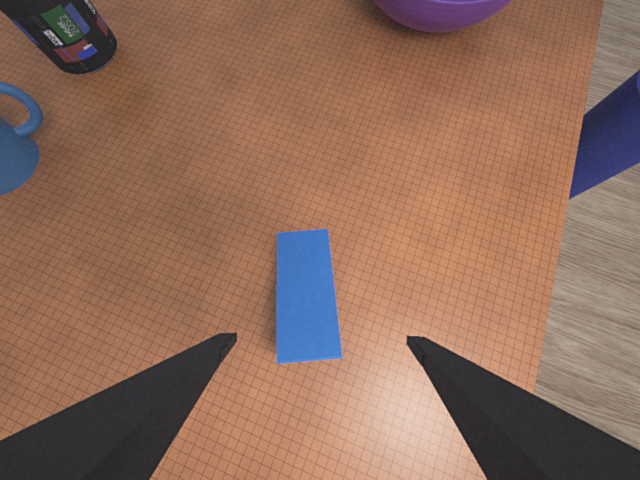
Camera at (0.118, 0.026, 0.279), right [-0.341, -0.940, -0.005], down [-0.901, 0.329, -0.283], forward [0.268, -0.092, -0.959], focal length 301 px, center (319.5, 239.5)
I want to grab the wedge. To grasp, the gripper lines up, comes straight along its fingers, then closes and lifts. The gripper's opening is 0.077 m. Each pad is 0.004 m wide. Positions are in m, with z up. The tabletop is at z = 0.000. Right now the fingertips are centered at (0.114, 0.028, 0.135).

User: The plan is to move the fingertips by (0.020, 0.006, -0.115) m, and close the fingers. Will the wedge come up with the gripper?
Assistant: Yes.
